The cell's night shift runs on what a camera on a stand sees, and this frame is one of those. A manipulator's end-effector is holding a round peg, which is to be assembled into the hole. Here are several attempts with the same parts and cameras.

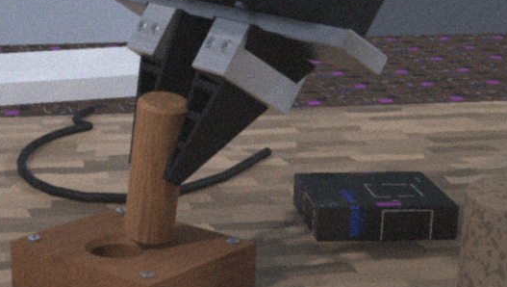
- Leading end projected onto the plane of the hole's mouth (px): [147, 242]
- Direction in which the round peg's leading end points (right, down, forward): [-0.10, 0.88, 0.46]

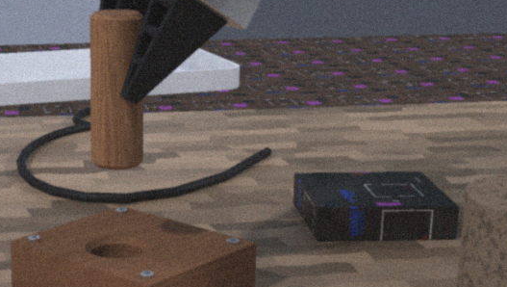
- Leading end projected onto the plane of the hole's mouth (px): [117, 247]
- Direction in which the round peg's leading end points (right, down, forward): [0.00, 0.95, 0.30]

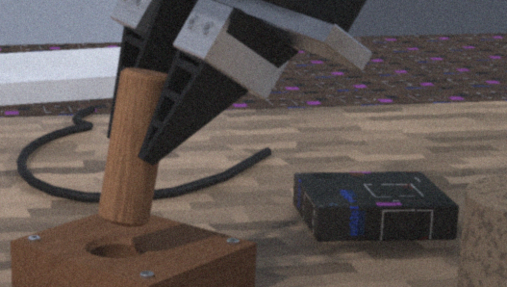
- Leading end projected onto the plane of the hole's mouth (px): [122, 251]
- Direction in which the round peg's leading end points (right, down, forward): [-0.16, 0.96, 0.23]

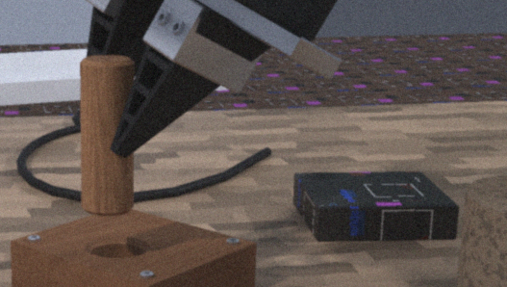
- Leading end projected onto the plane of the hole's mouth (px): [107, 254]
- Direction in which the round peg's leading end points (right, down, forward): [0.00, 0.96, 0.28]
